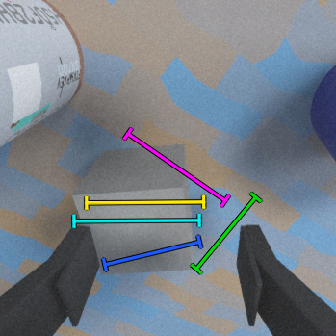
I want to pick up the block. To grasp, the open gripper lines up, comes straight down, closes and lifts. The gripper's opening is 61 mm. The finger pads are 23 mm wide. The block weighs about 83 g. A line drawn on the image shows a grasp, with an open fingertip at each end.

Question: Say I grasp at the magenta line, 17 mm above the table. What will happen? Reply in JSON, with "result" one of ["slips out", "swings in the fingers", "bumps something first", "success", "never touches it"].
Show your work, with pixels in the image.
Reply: Open fingertips: (127, 133) and (225, 200)
Way in: clear.
The fingers overlap it by 25 mm from their tips.
They meet a corner or a slope.
That's too steep for friction to hold.
Answer: {"result": "slips out"}
